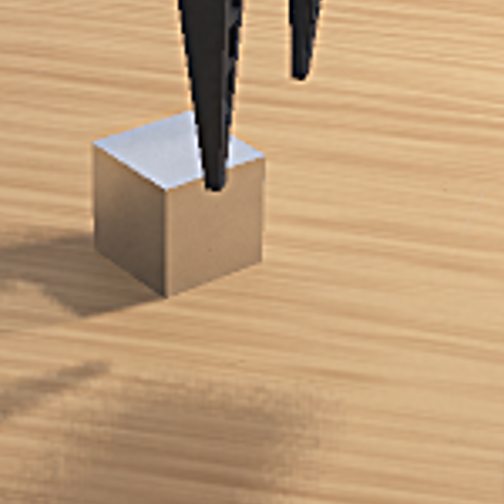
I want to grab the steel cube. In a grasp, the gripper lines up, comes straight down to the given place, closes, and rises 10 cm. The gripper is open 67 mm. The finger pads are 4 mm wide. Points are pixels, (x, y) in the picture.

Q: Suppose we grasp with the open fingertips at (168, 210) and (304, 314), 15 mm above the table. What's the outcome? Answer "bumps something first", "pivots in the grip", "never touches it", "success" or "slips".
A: bumps something first
